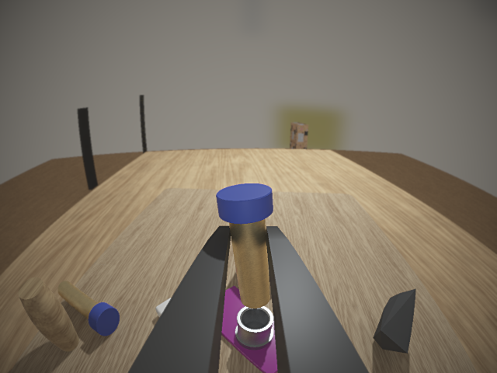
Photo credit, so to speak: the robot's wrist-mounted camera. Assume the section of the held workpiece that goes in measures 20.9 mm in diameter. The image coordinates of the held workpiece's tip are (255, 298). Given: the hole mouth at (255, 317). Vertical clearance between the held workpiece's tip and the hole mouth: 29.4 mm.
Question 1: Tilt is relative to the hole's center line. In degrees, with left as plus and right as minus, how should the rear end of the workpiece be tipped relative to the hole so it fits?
-6°
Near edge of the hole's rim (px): (254, 328)
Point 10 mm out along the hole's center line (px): (255, 310)
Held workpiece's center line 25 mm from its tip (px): (252, 271)
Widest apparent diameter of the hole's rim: 27 px
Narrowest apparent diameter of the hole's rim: 21 px
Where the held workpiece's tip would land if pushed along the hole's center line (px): (254, 321)
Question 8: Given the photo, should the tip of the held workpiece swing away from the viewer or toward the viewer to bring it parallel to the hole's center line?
Away
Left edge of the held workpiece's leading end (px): (240, 298)
